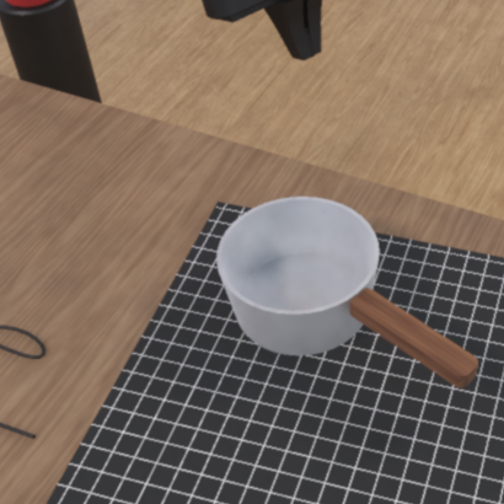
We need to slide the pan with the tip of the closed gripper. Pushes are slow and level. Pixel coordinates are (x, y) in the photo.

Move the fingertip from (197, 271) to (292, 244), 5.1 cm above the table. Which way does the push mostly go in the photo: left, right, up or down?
right

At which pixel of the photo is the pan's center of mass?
(307, 287)

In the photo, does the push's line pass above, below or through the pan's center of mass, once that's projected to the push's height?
Above it

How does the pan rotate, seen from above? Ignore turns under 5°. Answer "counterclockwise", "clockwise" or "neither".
clockwise
